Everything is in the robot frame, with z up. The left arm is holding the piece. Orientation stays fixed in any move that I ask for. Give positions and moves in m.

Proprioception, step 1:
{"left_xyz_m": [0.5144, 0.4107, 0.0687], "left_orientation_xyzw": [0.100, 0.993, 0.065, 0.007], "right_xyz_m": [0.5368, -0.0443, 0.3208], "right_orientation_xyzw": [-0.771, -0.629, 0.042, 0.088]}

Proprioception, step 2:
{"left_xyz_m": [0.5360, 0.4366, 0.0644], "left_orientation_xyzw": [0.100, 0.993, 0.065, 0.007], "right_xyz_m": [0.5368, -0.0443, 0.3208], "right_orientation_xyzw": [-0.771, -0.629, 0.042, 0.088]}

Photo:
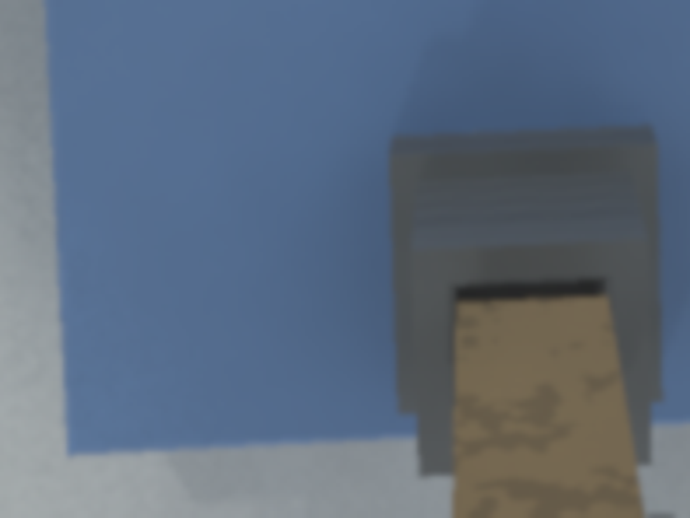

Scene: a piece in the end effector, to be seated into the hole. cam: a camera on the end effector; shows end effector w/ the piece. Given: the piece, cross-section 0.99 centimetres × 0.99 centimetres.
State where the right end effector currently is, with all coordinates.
[0.5368, -0.0443, 0.3208]

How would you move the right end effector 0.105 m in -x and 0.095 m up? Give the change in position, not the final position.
[-0.1050, 0.0000, 0.0950]

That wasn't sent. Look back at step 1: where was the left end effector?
[0.5144, 0.4107, 0.0687]
